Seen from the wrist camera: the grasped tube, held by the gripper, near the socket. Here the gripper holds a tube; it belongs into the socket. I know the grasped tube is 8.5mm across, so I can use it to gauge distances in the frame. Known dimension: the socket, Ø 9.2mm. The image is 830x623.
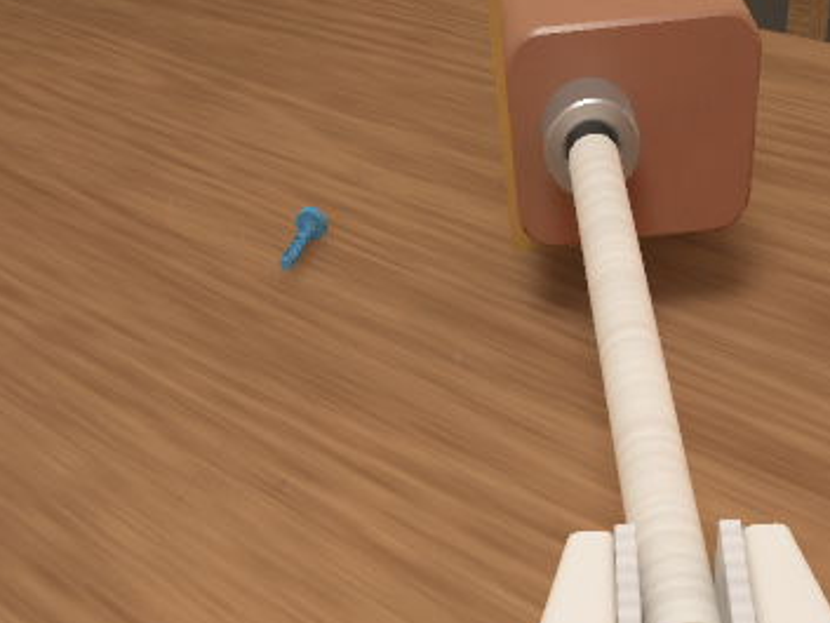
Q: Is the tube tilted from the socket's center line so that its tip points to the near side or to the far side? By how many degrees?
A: near side, 4°
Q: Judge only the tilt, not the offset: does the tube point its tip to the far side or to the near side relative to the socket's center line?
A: near side
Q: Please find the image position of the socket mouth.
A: (592, 151)
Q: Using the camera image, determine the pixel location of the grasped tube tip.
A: (593, 159)
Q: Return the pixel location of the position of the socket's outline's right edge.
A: (619, 143)
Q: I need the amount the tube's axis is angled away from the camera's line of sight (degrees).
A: 28°
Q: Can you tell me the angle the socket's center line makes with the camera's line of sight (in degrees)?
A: 24°
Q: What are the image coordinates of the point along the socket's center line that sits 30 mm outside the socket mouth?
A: (610, 237)
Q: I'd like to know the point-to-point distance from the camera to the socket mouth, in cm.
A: 19.6 cm
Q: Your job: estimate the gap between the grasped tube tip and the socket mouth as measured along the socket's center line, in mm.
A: 2 mm
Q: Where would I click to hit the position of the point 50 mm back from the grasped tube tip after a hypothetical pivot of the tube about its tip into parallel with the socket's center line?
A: (626, 318)
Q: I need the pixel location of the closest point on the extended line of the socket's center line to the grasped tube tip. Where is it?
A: (593, 155)
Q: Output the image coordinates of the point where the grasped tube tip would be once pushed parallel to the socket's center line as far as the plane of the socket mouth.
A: (592, 155)
